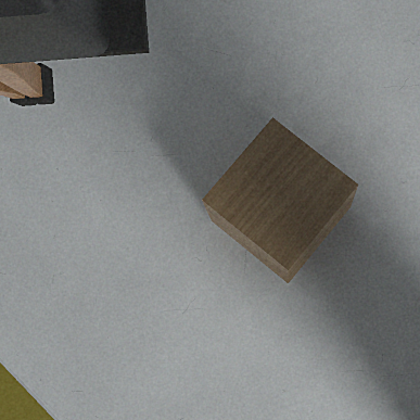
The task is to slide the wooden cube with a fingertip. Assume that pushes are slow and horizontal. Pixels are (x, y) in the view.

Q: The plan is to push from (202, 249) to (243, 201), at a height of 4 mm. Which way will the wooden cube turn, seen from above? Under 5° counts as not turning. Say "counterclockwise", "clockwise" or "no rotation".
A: clockwise
